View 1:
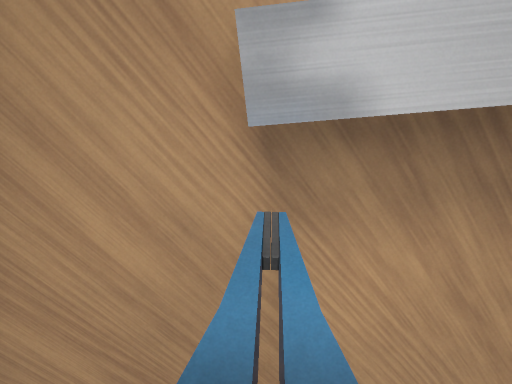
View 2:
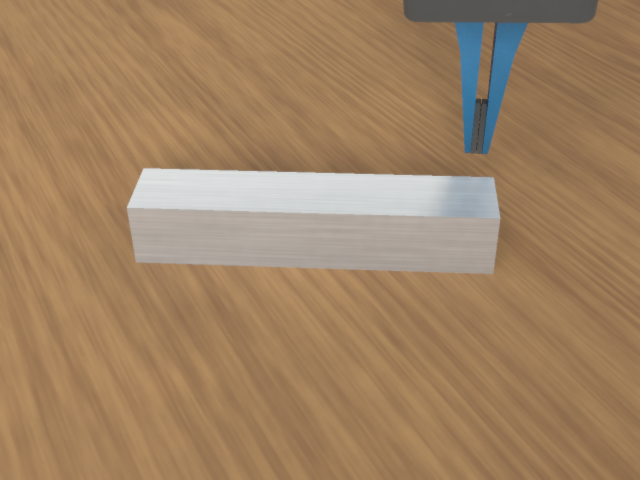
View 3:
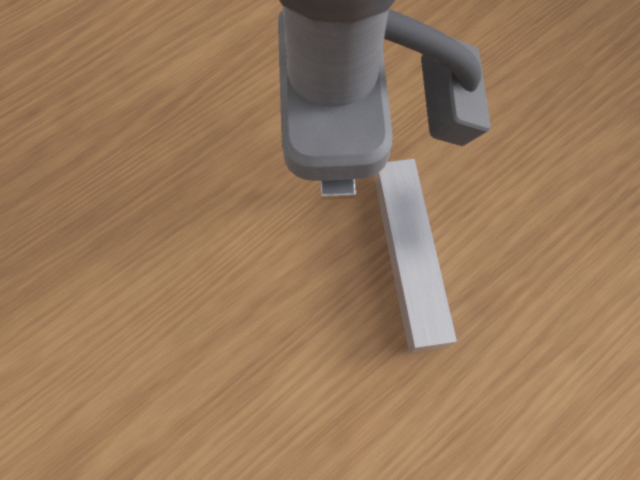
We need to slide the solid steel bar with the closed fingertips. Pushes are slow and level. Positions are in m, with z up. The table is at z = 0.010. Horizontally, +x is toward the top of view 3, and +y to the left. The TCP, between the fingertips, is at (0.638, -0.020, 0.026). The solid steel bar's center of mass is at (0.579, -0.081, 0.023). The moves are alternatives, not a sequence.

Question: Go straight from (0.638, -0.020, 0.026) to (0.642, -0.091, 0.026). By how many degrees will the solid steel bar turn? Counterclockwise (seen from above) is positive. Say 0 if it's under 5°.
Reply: -23

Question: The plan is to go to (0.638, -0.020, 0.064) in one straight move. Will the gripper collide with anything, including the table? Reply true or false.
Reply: false

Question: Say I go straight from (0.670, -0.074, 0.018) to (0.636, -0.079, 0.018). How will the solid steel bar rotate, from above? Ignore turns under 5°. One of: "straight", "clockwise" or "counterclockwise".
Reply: straight

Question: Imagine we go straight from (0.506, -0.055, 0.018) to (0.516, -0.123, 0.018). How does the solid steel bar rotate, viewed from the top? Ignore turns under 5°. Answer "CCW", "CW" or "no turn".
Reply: CCW

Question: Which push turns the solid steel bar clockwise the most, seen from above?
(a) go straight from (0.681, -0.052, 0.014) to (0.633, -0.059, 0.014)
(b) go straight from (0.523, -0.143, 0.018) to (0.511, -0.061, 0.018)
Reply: (b)

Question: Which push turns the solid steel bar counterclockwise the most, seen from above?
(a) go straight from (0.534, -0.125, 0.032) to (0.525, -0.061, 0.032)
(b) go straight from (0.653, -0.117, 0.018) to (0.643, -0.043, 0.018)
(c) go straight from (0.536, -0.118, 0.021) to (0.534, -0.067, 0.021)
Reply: (b)
